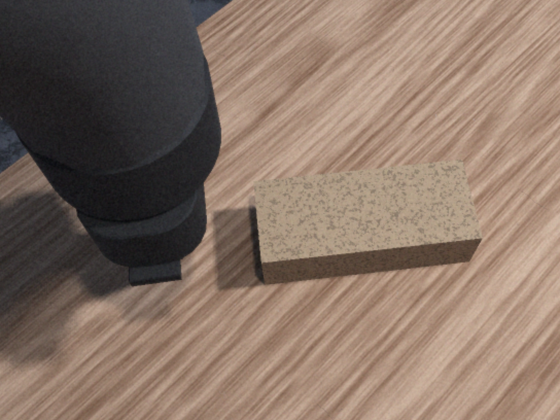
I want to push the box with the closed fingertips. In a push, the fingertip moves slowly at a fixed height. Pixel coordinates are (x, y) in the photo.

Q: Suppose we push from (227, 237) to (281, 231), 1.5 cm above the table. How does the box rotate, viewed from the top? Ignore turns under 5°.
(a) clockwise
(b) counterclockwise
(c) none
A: c
